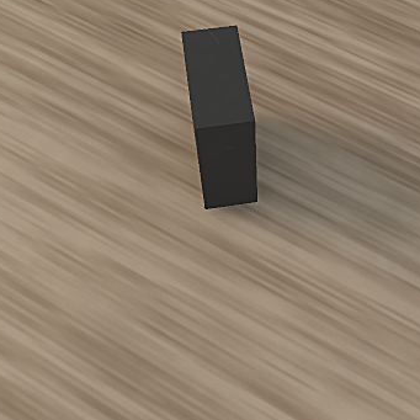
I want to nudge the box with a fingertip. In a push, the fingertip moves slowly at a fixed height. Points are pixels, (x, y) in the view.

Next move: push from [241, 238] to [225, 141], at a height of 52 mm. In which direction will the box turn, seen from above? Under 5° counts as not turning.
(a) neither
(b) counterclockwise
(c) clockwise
a
